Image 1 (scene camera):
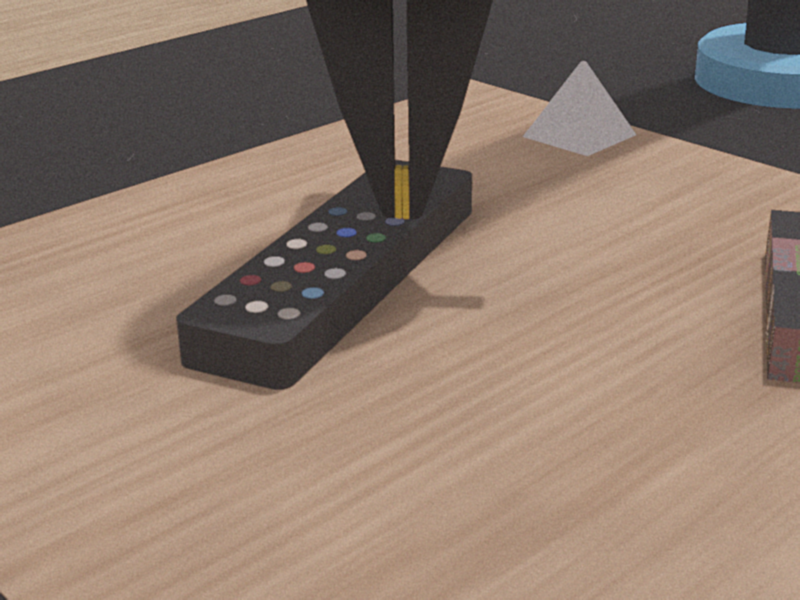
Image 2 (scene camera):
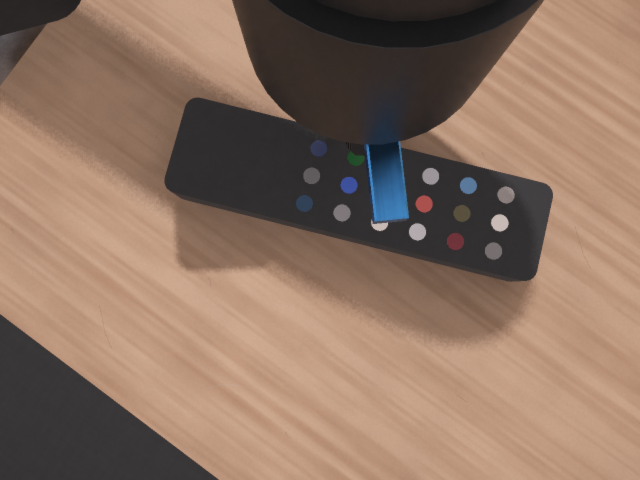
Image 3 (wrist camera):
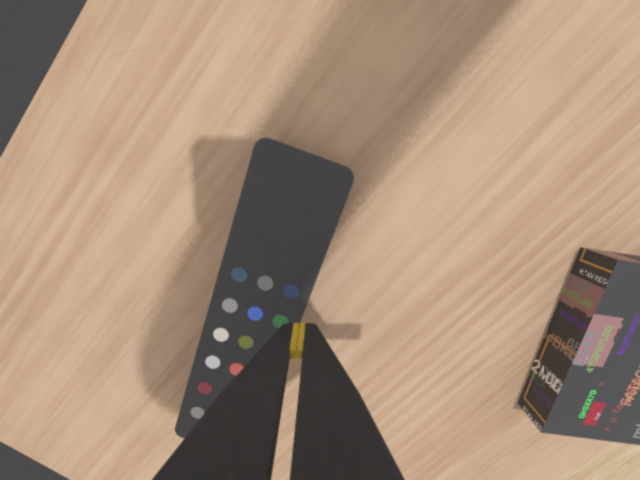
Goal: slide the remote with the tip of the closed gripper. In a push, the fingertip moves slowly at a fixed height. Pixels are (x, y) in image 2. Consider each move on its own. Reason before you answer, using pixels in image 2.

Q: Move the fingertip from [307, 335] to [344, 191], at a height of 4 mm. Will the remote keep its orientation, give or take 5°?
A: Center of mass: [356, 191]
Looking along the push, its line passes 5 mm left of the center of mass.
Pushing on the left turns it clockwise.
Answer: No.

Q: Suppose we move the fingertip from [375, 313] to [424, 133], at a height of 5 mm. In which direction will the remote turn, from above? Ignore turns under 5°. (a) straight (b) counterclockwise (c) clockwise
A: Center of mass: [356, 191]
Looking along the push, its line passes 22 mm right of the center of mass.
Pushing on the right turns it counterclockwise.
Answer: b

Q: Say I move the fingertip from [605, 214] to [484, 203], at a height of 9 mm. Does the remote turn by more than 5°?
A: Center of mass: [356, 191]
The line of the push goes through the center of mass.
That leaves almost no lever to turn it.
Answer: No

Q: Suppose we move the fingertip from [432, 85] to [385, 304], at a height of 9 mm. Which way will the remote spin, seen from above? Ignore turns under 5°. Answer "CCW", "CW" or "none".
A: Center of mass: [356, 191]
Looking along the push, its line passes 22 mm left of the center of mass.
Pushing on the left turns it clockwise.
Answer: CW

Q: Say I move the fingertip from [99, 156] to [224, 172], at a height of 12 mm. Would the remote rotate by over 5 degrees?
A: Center of mass: [356, 191]
The line of the push goes through the center of mass.
That leaves almost no lever to turn it.
Answer: No.
